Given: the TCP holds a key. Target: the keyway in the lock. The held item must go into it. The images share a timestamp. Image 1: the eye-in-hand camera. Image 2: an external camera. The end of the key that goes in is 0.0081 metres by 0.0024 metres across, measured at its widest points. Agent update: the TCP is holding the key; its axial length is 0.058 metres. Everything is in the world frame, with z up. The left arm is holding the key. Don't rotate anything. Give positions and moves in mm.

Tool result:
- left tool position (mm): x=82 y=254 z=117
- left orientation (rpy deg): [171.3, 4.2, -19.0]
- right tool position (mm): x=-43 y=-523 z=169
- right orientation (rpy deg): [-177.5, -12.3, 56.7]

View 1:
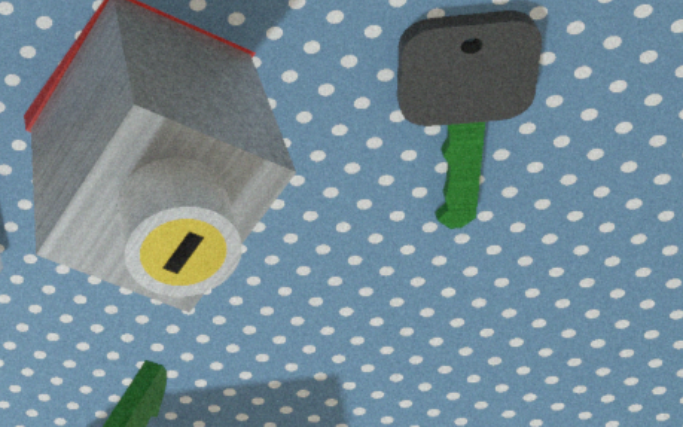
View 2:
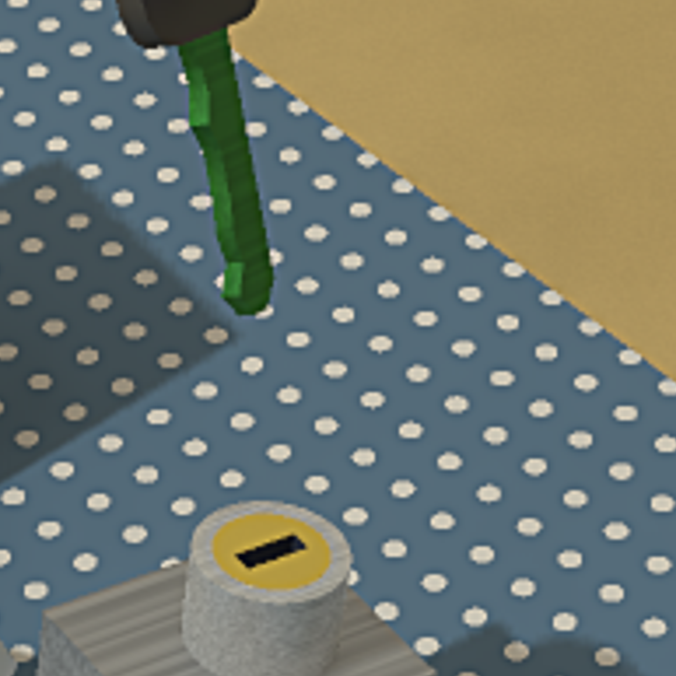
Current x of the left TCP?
82
